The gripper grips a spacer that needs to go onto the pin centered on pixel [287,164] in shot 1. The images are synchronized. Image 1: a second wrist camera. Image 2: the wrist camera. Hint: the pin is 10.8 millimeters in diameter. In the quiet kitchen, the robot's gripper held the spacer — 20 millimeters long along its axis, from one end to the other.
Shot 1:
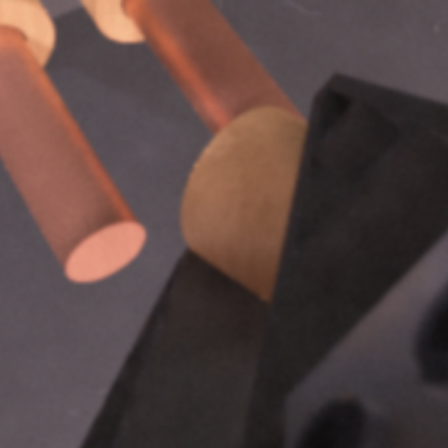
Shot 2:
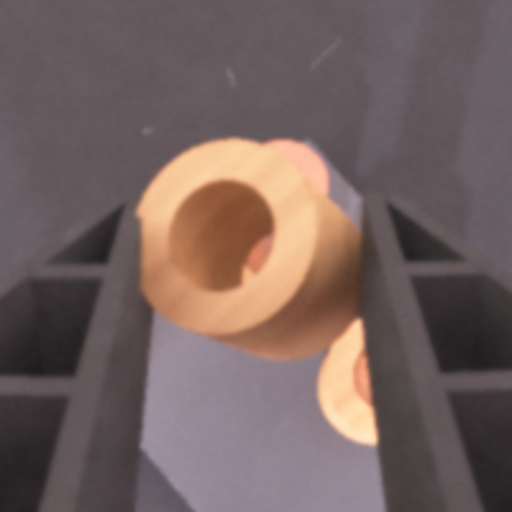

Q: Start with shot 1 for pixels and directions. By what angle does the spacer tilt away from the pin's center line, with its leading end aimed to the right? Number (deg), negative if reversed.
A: -19
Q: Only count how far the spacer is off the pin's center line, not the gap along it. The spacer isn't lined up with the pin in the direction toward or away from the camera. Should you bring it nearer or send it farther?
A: Farther
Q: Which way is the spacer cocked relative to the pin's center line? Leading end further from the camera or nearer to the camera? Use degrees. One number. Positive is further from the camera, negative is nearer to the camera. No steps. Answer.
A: +8
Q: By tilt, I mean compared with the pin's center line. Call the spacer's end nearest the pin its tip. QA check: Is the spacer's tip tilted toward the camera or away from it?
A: The tip is tilted 8° away from the camera.
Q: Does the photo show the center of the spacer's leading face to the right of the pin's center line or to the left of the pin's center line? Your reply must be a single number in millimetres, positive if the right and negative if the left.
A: -5.9
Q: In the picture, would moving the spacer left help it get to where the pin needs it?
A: No
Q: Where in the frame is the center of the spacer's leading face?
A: (240, 182)
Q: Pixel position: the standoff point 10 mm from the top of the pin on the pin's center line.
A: (332, 222)
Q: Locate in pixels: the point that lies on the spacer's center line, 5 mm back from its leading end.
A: (272, 201)
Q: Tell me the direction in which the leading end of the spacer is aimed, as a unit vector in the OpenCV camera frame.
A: [-0.78, -0.39, 0.49]
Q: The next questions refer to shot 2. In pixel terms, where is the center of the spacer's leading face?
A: (288, 276)
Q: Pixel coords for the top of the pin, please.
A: (283, 182)
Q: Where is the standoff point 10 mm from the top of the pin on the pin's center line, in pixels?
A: (285, 158)
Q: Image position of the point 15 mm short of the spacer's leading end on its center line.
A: (241, 247)
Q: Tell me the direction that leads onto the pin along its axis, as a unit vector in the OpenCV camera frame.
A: [-0.07, 0.30, 0.95]
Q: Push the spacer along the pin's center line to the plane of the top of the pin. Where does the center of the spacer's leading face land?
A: (287, 282)
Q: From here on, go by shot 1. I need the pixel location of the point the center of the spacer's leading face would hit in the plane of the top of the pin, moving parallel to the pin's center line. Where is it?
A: (225, 161)
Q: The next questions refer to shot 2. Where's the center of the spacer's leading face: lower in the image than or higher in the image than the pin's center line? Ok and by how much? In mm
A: 12.2 mm lower
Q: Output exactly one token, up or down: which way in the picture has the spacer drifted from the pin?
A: down
